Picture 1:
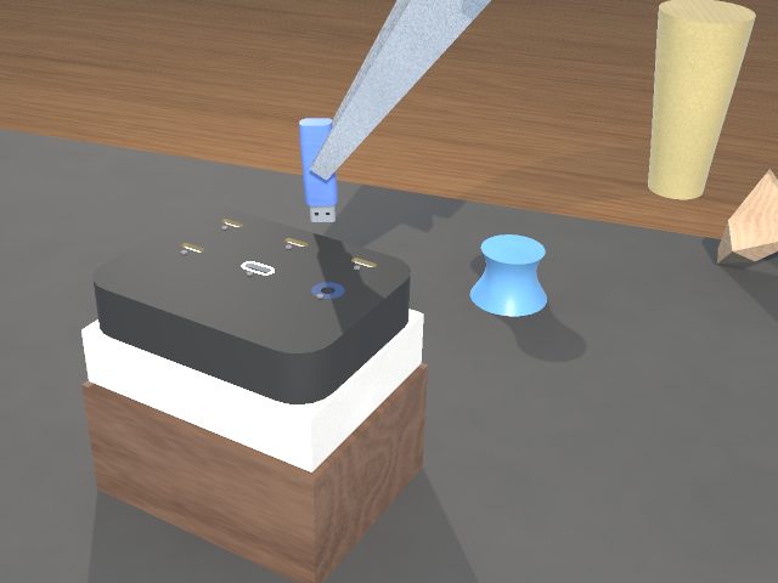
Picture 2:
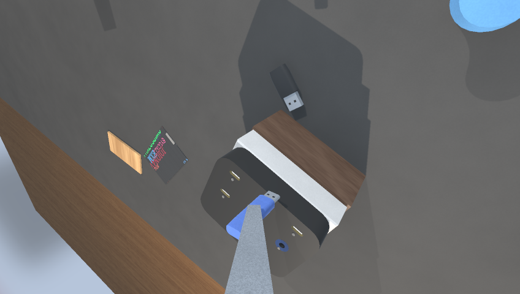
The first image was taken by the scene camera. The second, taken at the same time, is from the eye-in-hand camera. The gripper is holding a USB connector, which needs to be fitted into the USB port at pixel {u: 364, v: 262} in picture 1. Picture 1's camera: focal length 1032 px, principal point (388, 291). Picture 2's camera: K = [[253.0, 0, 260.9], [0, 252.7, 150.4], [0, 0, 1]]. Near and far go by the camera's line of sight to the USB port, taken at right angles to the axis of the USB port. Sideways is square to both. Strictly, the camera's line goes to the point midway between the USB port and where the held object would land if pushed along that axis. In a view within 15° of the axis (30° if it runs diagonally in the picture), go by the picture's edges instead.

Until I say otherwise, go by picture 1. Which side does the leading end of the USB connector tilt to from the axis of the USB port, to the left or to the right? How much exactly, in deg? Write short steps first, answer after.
Leading end at (323, 221)
30 mm back along its center line: (316, 135)
If it were straight, that would be at (322, 135)
The difference has a component of 5.9 px to the left
At about 3.19 px/mm, that's 5.9 / 3.19 = 1.8 mm
Its back end leans asin(1.8 / 30) = 3° that way, so its leading end points to the right
Answer: 3° right
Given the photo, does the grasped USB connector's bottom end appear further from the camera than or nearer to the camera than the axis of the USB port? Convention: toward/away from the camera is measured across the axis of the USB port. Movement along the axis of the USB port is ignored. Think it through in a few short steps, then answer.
Picture 1: leading end at (323, 221), USB port at (364, 262)
Picture 2: leading end at (274, 194), USB port at (297, 231)
Let g be the gap along the axis, d the offset away from picture 1's camera, and s the offset to the right in picture 1
s ≈ -13.0 mm
In picture 1 it looks 13.4 mm out along the axis: 0.88 g + 0.48 d + 0.01 s = 13.4
In picture 2 it looks -8.9 mm out along the axis: 0.76 g - 0.59 d - 0.26 s = -8.9
Solving: g = 2.4 mm, d = 23.9 mm
Answer: further
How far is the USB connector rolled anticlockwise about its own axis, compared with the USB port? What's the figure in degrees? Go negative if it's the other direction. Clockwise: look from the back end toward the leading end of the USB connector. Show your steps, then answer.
Across its leading end, its midline runs from (310, 221) to (335, 221)
Matched to the USB port, that would run from (312, 218) to (333, 223)
So it's rolled about 28° anticlockwise
Answer: +28
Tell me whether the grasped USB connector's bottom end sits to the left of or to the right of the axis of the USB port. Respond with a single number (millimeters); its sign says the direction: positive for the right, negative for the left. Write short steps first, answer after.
Leading end at (323, 221), USB port at (364, 262)
Gap along the axis ≈ 2.4 mm
Pushed straight in, it lands at (323, 227)
Its miss has a component of 40.8 px to the left
Scale that way ≈ 3.13 px/mm
Offset = 40.8 / 3.13 = 13.0 mm
Answer: -13.0
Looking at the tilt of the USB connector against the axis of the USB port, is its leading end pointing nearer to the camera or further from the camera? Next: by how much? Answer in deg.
1° further
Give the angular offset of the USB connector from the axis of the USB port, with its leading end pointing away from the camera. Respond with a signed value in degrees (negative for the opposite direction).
+1
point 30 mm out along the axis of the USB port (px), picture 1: (365, 173)
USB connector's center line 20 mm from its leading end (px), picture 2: (252, 214)
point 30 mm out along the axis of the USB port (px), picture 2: (271, 269)
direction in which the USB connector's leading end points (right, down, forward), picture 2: [0.59, -0.41, 0.70]
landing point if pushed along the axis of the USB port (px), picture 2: (276, 192)
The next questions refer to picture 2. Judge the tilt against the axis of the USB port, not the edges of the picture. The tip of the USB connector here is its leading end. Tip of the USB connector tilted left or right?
Right
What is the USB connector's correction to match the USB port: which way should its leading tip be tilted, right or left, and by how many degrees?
Left, 3 degrees
